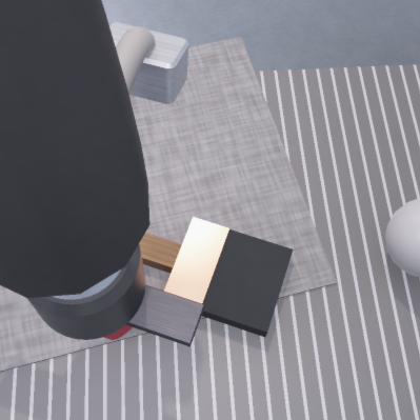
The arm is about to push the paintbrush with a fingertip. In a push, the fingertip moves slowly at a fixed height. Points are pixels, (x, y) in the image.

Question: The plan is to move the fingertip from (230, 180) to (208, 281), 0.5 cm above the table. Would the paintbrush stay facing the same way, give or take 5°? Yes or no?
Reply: No
